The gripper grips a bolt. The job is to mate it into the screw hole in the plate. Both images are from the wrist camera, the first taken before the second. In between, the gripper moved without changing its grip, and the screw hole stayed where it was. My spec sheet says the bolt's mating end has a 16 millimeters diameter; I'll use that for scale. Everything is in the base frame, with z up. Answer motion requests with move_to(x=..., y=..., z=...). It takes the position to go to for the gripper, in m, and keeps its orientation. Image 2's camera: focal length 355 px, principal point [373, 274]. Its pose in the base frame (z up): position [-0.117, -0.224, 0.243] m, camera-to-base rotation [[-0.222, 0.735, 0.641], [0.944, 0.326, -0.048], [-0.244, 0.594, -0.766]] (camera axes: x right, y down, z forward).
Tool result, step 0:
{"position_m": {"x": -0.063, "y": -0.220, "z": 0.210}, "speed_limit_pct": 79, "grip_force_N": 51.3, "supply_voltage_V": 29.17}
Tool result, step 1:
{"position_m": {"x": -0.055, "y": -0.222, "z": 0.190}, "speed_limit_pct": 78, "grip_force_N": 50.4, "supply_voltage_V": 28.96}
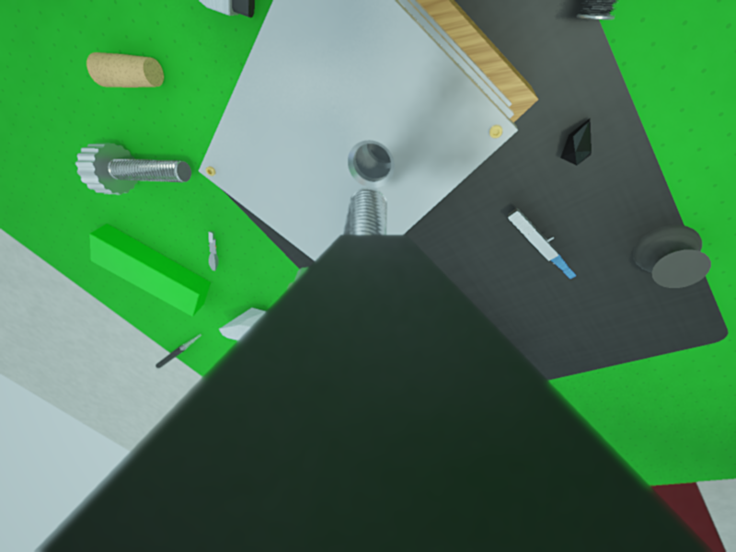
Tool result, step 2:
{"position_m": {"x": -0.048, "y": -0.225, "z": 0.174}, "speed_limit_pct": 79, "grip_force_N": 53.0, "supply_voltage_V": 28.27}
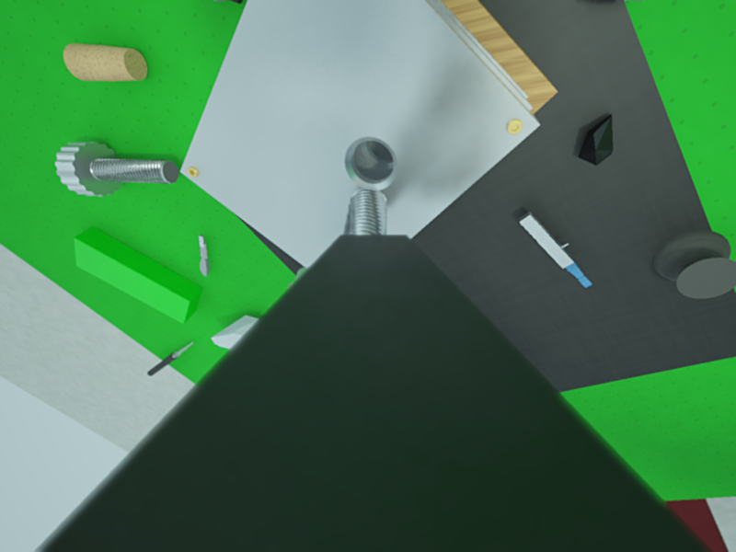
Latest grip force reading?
53.0 N
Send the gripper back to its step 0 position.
move_to(x=-0.063, y=-0.220, z=0.210)
